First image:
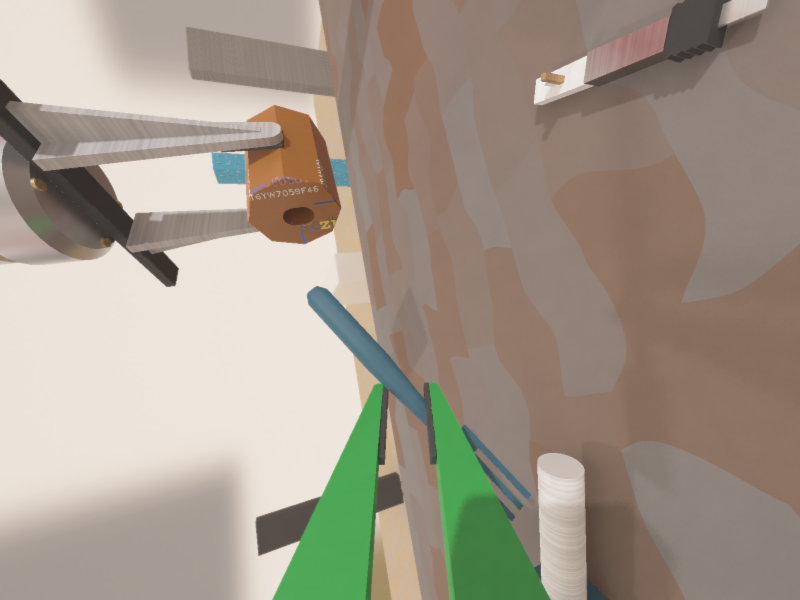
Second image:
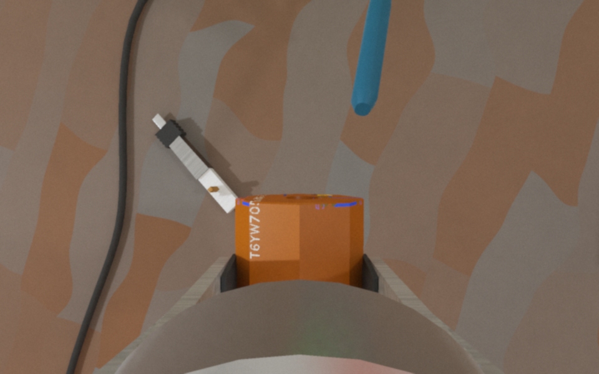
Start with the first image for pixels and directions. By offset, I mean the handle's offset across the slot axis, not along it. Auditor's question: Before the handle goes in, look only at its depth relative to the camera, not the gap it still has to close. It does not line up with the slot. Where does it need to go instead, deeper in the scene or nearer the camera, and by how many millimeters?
Nearer the camera, 19 mm
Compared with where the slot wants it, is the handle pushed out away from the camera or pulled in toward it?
Pushed out
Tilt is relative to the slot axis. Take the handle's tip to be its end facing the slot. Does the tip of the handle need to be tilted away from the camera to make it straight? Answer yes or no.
yes
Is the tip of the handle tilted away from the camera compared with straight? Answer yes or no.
no
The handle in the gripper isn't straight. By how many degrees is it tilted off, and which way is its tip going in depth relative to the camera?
9°, tip toward the camera
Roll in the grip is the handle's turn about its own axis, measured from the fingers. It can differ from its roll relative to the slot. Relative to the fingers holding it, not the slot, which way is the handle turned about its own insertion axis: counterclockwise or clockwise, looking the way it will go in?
Clockwise
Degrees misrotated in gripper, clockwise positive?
+10°
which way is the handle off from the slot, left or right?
right
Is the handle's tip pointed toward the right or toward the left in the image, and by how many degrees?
Toward the left, 31°
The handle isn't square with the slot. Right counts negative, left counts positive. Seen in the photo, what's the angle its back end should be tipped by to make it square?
31°
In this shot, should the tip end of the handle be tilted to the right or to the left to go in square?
It should be tilted to the right.
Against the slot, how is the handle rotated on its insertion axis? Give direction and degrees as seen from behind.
Anticlockwise 4°
